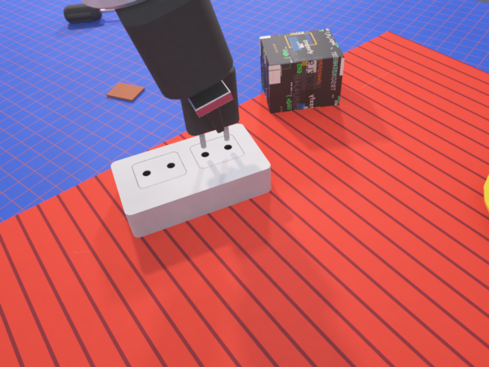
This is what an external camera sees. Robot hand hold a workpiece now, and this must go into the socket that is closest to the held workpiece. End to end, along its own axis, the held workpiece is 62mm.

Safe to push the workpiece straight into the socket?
Yes. It's lined up and straight, so slide it straight in.
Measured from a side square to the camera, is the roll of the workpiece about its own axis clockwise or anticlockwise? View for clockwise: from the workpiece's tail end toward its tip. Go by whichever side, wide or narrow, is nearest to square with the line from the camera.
anticlockwise
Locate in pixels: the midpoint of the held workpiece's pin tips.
(215, 143)
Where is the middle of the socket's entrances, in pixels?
(216, 150)
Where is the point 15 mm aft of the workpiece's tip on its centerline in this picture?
(213, 127)
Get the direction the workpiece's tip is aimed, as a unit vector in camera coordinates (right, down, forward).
[0.07, 0.71, 0.70]
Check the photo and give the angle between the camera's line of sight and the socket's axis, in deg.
49°
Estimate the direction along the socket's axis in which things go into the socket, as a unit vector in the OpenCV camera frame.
[0.07, 0.71, 0.71]
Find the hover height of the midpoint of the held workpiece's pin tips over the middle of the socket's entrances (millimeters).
7 mm
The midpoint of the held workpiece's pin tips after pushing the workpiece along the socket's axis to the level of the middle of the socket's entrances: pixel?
(216, 150)
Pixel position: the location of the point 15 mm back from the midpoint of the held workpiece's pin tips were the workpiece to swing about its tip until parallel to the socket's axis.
(213, 127)
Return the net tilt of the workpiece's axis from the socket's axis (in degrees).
0°
